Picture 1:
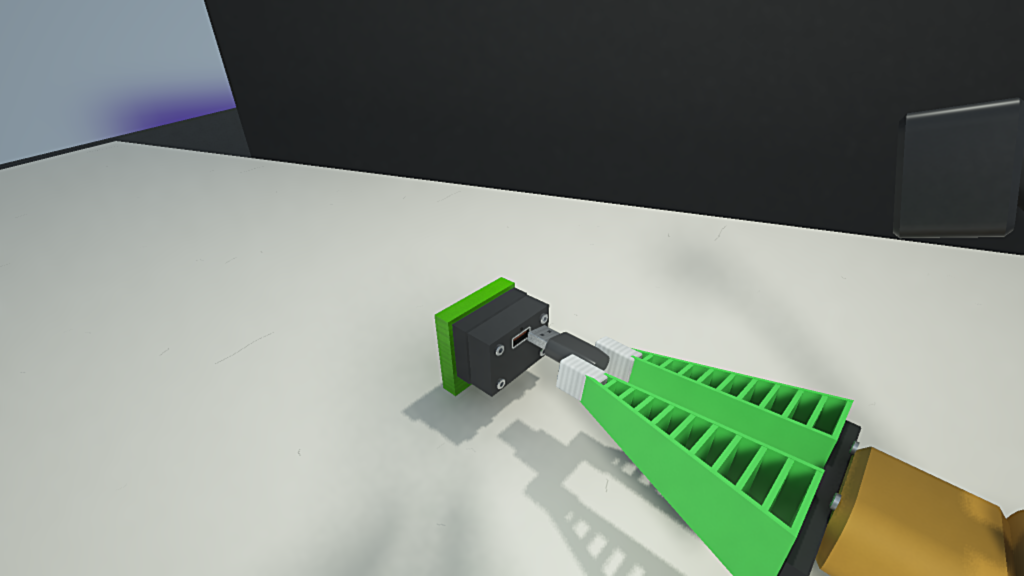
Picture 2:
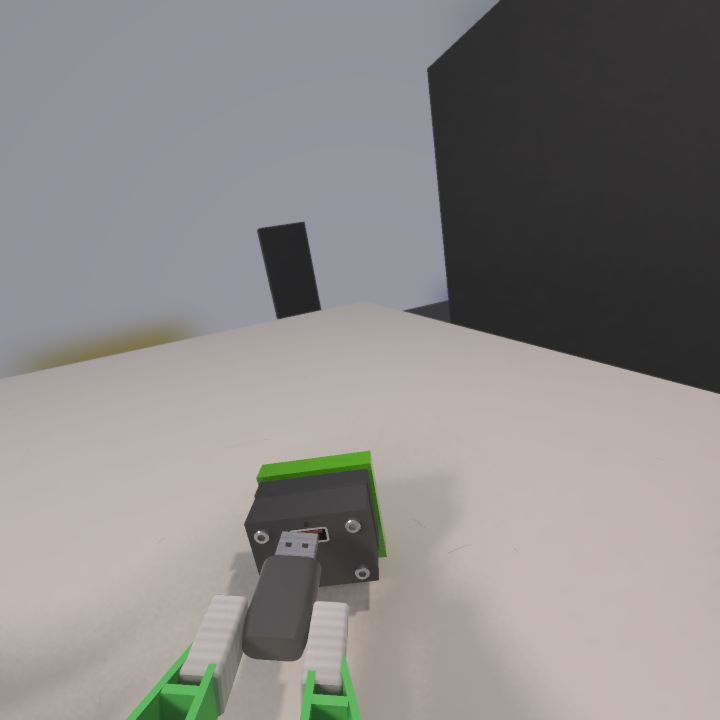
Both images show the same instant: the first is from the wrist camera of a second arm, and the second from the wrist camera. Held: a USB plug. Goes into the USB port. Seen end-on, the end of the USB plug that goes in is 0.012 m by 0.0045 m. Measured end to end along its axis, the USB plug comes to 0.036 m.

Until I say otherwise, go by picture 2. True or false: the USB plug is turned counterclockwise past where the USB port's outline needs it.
False
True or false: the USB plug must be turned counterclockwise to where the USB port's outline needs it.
True
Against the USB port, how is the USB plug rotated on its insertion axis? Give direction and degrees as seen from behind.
Clockwise 11°
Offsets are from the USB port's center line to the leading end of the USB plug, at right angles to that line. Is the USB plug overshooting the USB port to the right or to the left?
left
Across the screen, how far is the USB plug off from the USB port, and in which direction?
2.9 mm to the left
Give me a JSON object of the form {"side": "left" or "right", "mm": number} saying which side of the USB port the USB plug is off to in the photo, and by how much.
{"side": "left", "mm": 2.9}
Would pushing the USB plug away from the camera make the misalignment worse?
No
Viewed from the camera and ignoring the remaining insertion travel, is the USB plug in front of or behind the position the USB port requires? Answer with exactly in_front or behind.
in_front
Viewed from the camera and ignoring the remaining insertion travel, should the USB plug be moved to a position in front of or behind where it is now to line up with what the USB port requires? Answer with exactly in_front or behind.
behind
